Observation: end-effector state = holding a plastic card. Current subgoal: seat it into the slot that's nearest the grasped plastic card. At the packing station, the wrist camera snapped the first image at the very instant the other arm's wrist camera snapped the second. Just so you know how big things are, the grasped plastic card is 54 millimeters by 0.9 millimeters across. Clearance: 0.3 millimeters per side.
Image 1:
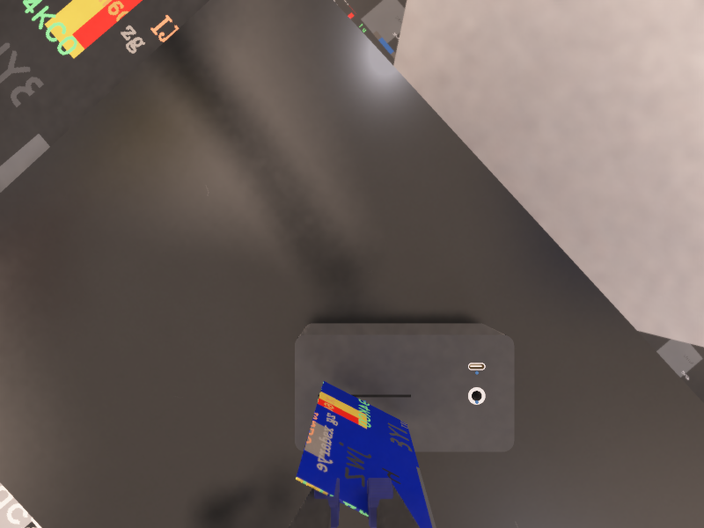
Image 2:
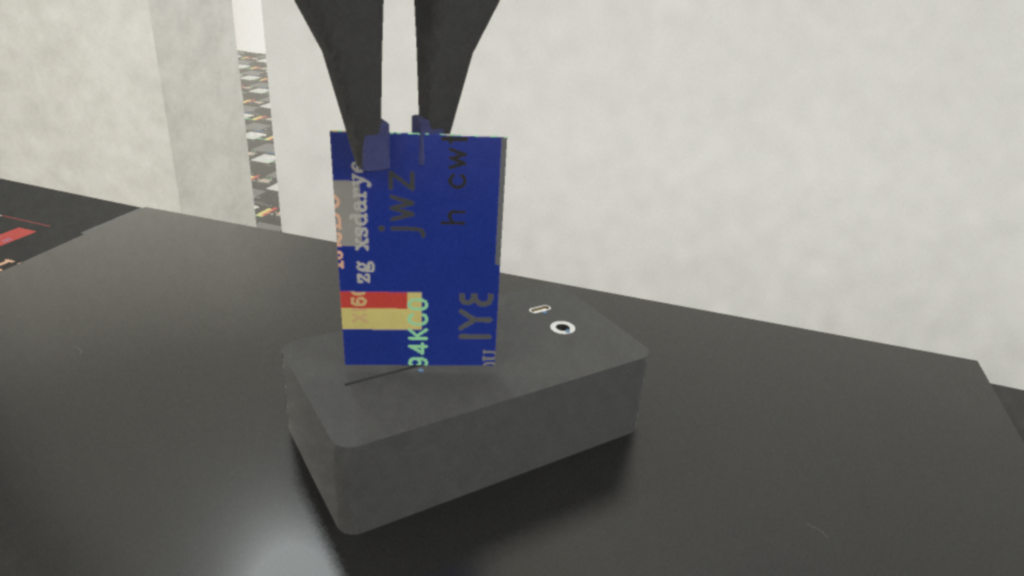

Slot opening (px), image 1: [364, 395]
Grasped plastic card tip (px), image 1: [365, 402]
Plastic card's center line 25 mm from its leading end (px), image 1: [365, 424]
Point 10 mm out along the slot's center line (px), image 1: [365, 403]
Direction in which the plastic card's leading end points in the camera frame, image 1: [0.02, -0.02, 1.00]
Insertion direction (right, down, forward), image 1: [0.00, 0.00, 1.00]
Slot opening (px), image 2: [416, 366]
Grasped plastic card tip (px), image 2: [420, 364]
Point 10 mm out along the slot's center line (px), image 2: [416, 342]
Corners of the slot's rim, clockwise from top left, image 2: [346, 383], [478, 348], [480, 350], [347, 385]
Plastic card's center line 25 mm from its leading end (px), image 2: [420, 305]
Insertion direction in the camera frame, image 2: [-0.06, 0.89, 0.46]
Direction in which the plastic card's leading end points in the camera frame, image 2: [-0.06, 0.88, 0.48]
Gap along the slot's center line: 2.2 mm
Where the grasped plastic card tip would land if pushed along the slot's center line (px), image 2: [420, 370]
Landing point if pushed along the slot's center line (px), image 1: [364, 401]

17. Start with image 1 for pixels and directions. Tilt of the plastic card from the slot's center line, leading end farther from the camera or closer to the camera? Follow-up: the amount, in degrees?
1 deg closer

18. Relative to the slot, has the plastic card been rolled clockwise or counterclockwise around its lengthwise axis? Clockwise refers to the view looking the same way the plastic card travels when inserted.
Clockwise

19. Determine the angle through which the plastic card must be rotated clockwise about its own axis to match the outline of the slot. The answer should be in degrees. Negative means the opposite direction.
-27

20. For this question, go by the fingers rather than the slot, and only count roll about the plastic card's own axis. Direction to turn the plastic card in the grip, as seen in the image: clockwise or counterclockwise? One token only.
counterclockwise

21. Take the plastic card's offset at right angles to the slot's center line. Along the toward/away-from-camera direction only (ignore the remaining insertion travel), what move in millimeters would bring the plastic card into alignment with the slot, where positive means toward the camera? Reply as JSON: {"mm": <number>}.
{"mm": 3.0}

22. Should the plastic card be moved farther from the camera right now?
No

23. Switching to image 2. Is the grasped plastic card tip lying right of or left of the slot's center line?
Right

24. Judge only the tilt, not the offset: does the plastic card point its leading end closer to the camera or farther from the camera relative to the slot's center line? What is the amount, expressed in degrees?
1 deg farther
